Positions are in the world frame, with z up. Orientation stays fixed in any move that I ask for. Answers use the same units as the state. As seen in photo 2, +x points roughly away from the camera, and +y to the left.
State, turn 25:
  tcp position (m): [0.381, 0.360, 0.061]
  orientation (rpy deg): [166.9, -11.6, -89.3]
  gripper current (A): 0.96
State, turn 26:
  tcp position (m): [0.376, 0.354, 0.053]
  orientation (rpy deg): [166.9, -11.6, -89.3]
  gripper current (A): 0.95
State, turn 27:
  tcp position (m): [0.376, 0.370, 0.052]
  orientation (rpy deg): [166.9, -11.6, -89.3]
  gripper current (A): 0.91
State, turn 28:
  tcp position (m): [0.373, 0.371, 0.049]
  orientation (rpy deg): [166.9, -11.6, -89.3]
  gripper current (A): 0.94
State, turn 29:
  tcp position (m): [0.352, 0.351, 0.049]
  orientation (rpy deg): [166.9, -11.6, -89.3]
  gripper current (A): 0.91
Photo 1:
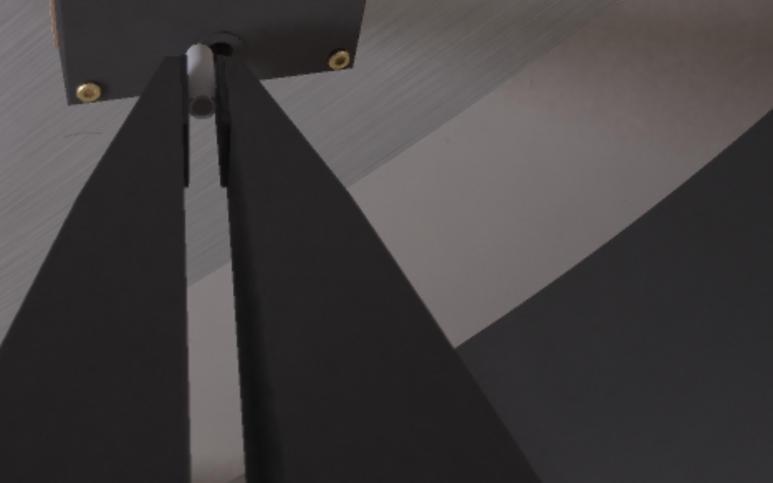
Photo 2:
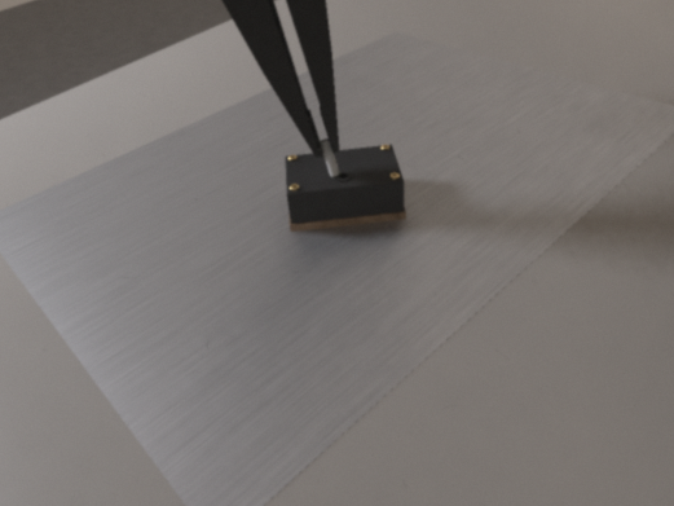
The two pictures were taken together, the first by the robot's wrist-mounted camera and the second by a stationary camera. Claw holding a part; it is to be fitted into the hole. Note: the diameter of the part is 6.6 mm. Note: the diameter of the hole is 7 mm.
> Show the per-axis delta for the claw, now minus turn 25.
[-0.029, -0.009, -0.012]
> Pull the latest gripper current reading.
0.91 A
